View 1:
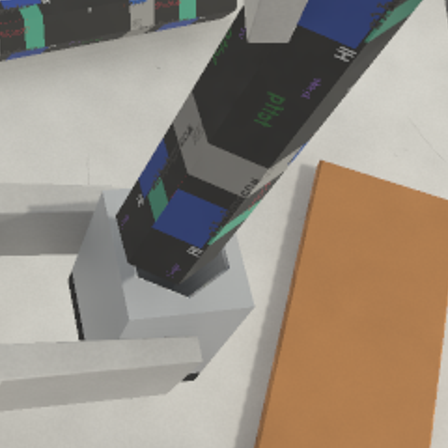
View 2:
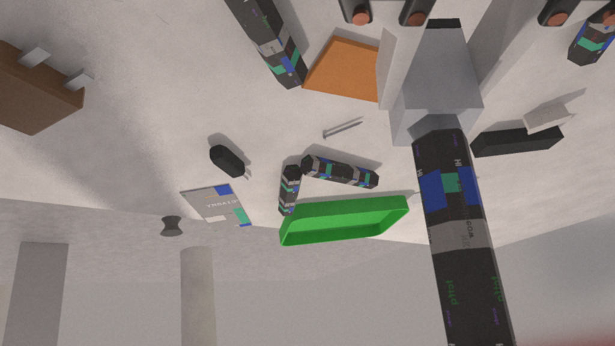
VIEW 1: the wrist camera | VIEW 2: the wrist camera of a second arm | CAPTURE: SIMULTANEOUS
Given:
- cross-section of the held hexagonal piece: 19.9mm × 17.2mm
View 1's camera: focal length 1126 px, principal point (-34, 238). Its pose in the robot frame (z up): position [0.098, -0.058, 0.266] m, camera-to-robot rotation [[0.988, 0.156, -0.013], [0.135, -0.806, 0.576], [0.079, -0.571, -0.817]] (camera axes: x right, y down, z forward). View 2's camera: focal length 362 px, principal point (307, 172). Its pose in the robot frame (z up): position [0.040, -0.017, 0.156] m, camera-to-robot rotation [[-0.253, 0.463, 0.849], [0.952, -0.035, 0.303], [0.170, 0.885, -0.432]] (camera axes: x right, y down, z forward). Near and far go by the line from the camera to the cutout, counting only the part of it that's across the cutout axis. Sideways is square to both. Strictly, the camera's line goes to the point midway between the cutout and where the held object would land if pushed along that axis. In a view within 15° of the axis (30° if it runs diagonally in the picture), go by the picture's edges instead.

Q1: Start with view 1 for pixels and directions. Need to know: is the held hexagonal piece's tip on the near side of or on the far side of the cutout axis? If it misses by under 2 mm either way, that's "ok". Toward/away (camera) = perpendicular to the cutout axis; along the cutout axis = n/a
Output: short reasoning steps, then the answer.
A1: View 1: leading end at (162, 240), cutout at (177, 247)
View 2: leading end at (438, 138), cutout at (435, 129)
Let g be the gap along the axis, d the offset away from view 1's camera, and s the offset to the right in view 1
s ≈ -3.0 mm
In view 1 it looks -0.1 mm out along the axis: 0.47 g + 0.88 d + 0.01 s = -0.1
In view 2 it looks 3.5 mm out along the axis: 0.84 g + 0.46 d + 0.27 s = 3.5
Solving: g = 7.3 mm, d = -4.0 mm
Answer: near side
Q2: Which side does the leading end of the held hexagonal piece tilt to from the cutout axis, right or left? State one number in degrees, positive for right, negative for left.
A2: -4
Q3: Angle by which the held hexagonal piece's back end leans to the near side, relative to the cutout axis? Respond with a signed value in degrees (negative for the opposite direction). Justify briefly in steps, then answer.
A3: If it were straight, the held hexagonal piece would be seen about 28° from end-on
It's seen about 36° from end-on
Its back end leans 36 - 28 = 8° to the far side, so its leading end points to the near side
Answer: -8
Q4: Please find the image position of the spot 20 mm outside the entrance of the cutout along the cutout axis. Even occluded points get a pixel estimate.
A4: (204, 201)
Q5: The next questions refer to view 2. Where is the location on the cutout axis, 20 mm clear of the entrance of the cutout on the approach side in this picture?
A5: (444, 176)
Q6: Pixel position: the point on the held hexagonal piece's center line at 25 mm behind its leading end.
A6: (452, 206)
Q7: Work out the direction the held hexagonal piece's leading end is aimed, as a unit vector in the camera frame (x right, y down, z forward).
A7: [-0.07, -0.94, 0.34]
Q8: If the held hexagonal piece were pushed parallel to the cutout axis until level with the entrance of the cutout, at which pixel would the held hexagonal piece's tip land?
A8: (435, 121)
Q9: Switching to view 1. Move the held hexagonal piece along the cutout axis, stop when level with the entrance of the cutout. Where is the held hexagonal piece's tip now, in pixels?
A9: (154, 256)
